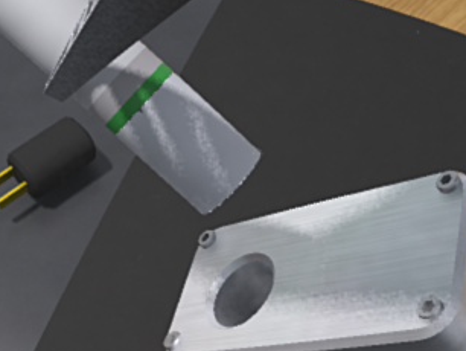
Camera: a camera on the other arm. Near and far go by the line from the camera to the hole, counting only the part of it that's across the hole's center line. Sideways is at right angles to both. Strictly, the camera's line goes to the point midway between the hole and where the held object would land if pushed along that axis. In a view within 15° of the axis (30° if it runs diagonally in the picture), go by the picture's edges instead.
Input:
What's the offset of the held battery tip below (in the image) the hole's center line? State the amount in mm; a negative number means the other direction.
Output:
-17.5
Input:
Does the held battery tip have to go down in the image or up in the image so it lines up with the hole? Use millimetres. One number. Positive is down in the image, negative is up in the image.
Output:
17.5
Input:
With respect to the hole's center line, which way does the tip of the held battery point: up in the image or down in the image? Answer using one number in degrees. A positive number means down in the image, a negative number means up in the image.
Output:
1
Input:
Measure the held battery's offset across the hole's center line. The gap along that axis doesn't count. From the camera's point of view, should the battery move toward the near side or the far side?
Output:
Toward the far side.
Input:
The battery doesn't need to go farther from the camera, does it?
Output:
Yes, it does.
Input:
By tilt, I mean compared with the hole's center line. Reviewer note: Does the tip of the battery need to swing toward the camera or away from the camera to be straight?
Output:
The tip needs to swing 22° away from the camera.
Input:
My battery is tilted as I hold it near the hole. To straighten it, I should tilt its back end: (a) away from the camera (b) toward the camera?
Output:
b
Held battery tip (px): [232, 184]
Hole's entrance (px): [238, 290]
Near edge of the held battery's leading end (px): [239, 187]
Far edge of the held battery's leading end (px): [225, 181]
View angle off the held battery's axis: 81°
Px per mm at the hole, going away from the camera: 2.4
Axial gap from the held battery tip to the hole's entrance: 29.2 mm
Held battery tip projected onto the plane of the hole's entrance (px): [308, 256]
